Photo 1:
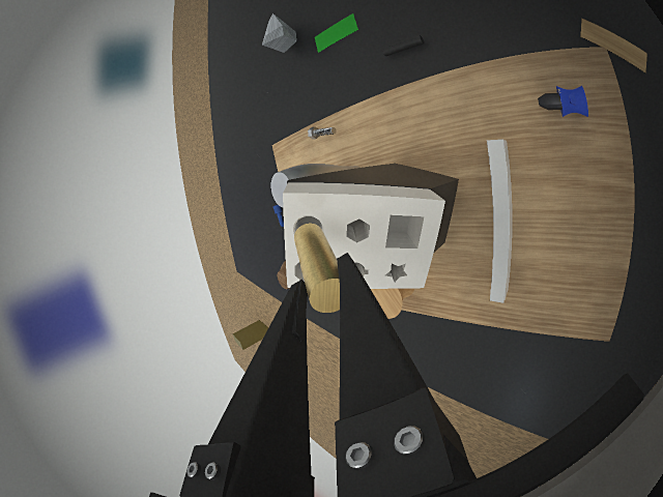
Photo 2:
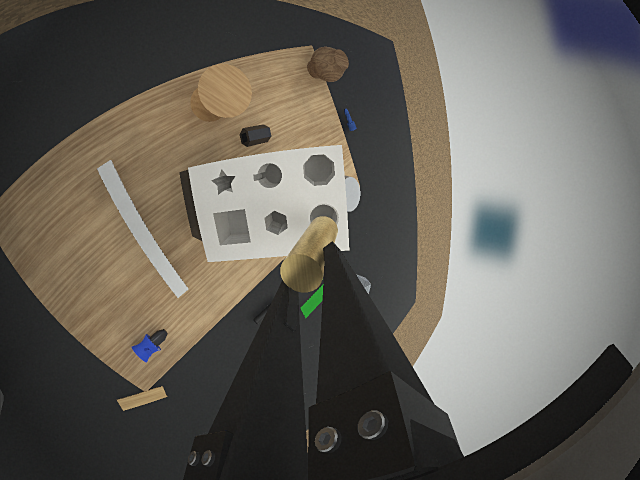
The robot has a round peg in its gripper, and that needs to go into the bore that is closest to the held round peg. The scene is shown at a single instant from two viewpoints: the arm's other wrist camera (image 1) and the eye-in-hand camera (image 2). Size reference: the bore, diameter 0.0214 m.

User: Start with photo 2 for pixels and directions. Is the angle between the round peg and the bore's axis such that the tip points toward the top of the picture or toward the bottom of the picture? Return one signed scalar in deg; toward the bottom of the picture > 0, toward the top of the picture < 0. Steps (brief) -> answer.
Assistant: Tip at [323, 230]
50 mm back along its center line: [308, 260]
If it were straight, that would be at [326, 258]
The difference has a component of 2.8 px toward the bottom of the picture
At about 1.76 px/mm, that's 2.8 / 1.76 = 1.6 mm
Its back end leans asin(1.6 / 50) = 2° that way, so its tip points toward the top of the picture
So: -2
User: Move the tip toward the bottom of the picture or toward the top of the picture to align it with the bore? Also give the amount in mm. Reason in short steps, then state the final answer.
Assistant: Tip at [323, 230], bore at [323, 218]
Gap along the axis ≈ 19.9 mm
Pushed straight in, it lands at [322, 222]
Its miss has a component of 4.5 px toward the bottom of the picture
Scale that way ≈ 1.23 px/mm
Offset = 4.5 / 1.23 = 3.7 mm
So: 3.7 mm up
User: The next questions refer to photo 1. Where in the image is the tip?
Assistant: [309, 237]
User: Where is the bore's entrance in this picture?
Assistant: [308, 229]
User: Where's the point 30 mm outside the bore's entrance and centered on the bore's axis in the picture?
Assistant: [306, 248]
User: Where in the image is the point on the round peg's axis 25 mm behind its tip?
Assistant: [315, 255]
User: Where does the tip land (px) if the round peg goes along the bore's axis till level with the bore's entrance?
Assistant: [310, 225]
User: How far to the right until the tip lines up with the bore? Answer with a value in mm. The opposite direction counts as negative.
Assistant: -0.7
